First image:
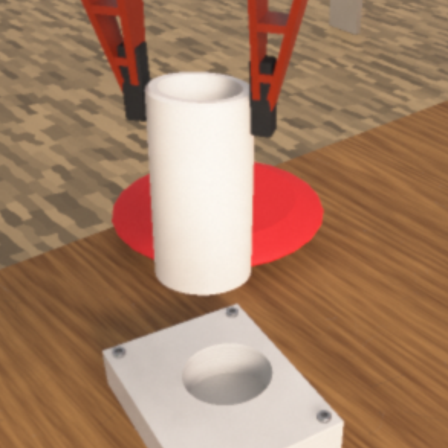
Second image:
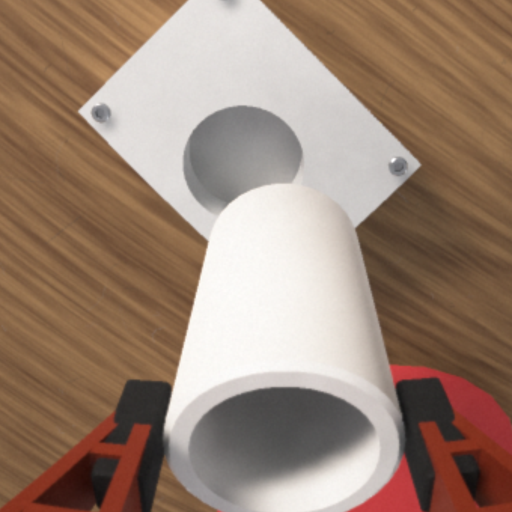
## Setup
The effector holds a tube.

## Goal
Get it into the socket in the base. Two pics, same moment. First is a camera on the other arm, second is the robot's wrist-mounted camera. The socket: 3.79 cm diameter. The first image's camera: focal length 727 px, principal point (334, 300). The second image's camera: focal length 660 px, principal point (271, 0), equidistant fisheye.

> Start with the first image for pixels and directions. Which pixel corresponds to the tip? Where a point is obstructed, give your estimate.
(203, 269)

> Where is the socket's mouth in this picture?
(227, 373)

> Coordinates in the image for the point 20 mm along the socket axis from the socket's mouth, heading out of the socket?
(225, 337)

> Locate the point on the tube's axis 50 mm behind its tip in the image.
(201, 150)

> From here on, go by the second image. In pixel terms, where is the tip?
(283, 252)

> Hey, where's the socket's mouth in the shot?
(243, 165)

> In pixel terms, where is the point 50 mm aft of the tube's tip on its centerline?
(284, 370)

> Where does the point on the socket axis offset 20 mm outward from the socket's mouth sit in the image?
(240, 182)

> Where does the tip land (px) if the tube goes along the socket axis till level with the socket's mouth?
(281, 200)

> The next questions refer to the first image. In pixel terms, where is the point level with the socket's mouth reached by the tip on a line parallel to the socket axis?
(209, 350)

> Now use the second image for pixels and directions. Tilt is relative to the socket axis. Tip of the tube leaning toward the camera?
Yes

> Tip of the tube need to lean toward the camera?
No

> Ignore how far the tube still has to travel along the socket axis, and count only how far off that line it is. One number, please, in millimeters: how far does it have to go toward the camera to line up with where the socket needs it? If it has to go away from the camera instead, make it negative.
+11 mm

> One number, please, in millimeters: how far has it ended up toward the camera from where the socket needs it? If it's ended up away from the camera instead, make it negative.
-11 mm

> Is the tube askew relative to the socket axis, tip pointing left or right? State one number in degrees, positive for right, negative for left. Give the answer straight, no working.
1

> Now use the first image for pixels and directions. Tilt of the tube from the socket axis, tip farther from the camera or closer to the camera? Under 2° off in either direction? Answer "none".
Closer

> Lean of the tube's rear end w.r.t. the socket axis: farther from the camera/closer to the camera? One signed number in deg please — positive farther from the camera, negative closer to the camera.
4

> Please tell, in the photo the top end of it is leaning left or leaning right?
right

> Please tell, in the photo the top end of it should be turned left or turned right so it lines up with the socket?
left
